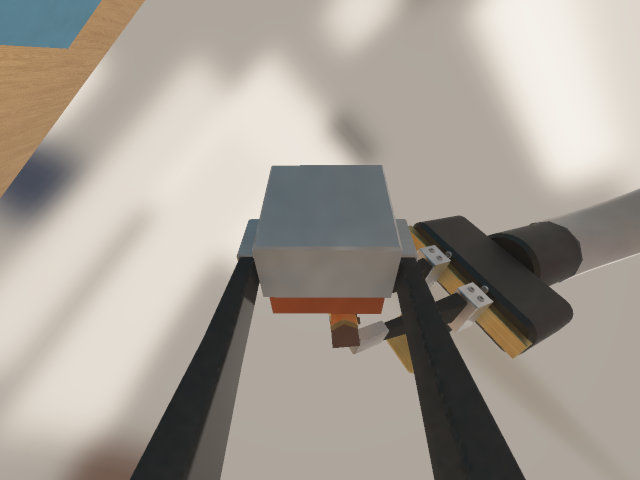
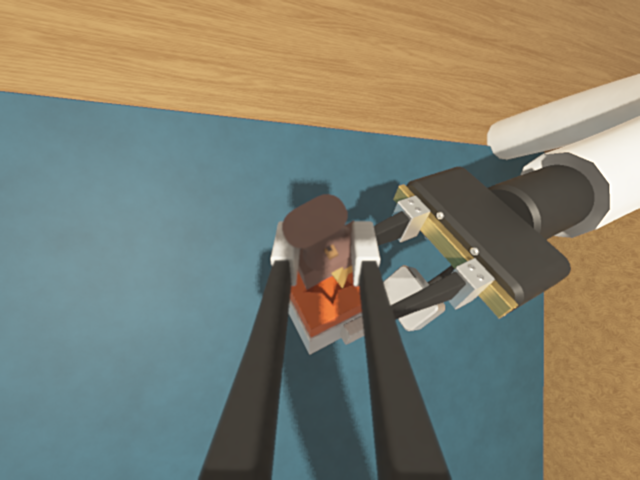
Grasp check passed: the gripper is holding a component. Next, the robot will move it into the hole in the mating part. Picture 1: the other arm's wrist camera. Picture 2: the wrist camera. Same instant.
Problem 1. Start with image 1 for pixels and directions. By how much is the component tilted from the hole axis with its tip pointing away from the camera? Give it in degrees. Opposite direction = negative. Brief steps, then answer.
Tip at (342, 306)
30 mm back along its center line: (343, 319)
If it were straight, that would be at (340, 337)
The difference has a component of 16.3 px further from the camera
At about 1.66 px/mm, that's 16.3 / 1.66 = 9.8 mm
Its rear end leans asin(9.8 / 30) = 19° that way, so its tip points nearer to the camera
So: -19
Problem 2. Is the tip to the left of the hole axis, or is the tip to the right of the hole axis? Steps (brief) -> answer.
Tip at (342, 306), hole at (326, 270)
Gap along the axis ≈ 26.0 mm
Pushed straight in, it lands at (344, 271)
Its miss has a component of 17.3 px to the right
Scale that way ≈ 2.43 px/mm
Offset = 17.3 / 2.43 = 7.1 mm
So: Right
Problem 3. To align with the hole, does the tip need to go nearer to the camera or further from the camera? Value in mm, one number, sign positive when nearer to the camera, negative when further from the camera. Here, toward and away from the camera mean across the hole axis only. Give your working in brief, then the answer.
Image 1: tip at (342, 306), hole at (326, 270)
Image 2: tip at (339, 265), hole at (328, 280)
Let g be the gap along the axis, d the offset away from image 1's camera, and s the offset to the right in image 1
s ≈ 7.1 mm
In image 1 it looks 16.8 mm out along the axis: 0.63 g - 0.77 d + 0.03 s = 16.8
In image 2 it looks 4.4 mm across the axis (right is positive): -0.8 d + 0.6 s = 4.4
Solving: g = 26.1 mm, d = -0.2 mm
So: -0.2
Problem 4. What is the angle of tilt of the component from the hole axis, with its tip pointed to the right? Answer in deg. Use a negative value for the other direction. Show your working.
Tip at (342, 306)
30 mm back along its center line: (343, 319)
If it were straight, that would be at (340, 337)
The difference has a component of 3.2 px to the right
At about 1.84 px/mm, that's 3.2 / 1.84 = 1.7 mm
Its rear end leans asin(1.7 / 30) = 3° that way, so its tip points to the left
So: -3
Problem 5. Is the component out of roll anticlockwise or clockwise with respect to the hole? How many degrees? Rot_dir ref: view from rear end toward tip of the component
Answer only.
Clockwise, 4°
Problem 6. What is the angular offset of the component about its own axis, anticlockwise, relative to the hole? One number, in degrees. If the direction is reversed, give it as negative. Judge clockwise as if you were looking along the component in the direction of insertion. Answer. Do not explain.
-4
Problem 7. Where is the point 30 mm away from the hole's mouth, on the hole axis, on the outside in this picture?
(326, 310)
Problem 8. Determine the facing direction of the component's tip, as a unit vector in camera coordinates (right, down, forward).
[-0.09, -0.44, -0.90]
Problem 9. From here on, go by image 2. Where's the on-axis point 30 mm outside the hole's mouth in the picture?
(331, 250)
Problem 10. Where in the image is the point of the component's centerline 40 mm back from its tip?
(320, 231)
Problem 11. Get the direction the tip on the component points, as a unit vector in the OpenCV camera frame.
[0.22, 0.38, 0.90]
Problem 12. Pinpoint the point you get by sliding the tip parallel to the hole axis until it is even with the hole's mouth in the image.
(335, 291)
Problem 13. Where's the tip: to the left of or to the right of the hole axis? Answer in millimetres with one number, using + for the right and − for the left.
4.5
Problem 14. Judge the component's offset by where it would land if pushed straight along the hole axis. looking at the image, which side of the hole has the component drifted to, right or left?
right
